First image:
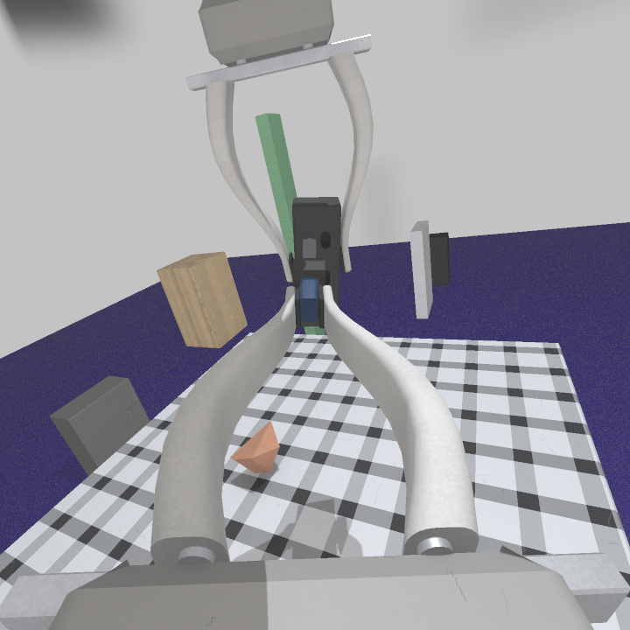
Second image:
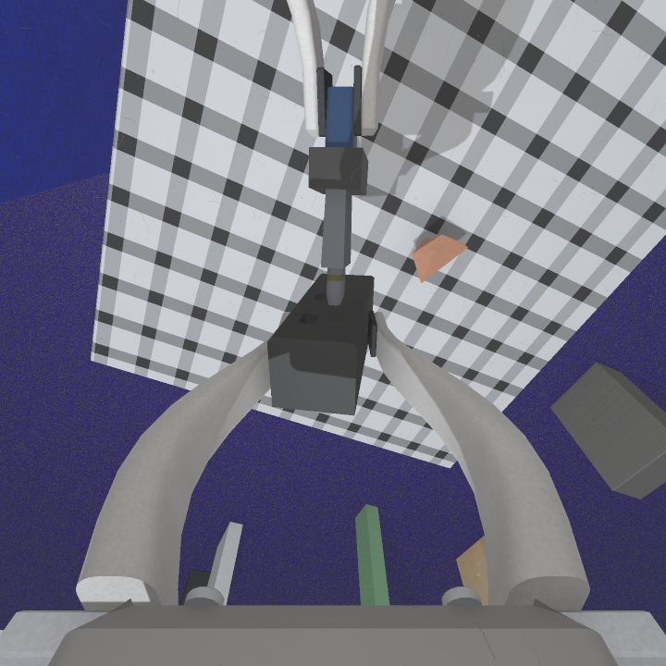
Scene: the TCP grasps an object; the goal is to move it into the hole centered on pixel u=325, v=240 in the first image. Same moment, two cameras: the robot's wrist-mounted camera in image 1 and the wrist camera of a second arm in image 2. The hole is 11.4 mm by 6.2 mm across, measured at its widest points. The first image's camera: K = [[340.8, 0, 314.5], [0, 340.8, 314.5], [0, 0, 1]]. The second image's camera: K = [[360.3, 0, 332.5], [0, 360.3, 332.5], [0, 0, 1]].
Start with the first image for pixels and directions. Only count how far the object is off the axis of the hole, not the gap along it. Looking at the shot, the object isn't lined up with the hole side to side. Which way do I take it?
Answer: Right

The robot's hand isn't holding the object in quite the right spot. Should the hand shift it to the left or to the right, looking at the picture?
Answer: It should shift it to the right.

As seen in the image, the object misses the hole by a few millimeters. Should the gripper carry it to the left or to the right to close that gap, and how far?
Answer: To the right, 10.0 mm

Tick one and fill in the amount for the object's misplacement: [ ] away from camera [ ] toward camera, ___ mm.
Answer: Toward camera, 1.1 mm

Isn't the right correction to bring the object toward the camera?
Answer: No

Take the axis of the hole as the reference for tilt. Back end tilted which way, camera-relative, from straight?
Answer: Away from the camera.
